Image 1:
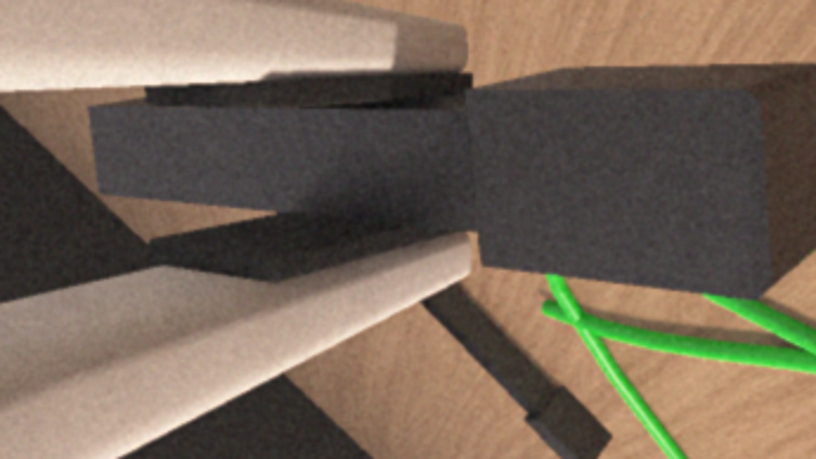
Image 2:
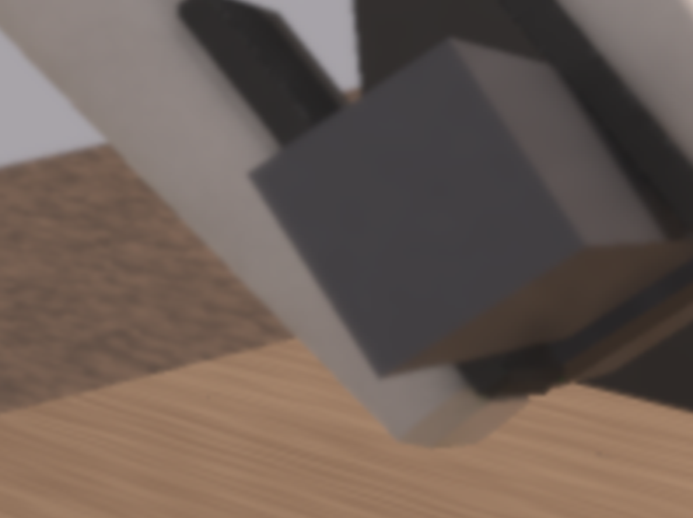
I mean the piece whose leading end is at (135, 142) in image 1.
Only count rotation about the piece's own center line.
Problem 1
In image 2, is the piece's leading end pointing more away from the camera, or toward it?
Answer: Toward
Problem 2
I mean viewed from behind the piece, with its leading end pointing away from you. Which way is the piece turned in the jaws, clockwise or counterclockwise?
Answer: Counterclockwise
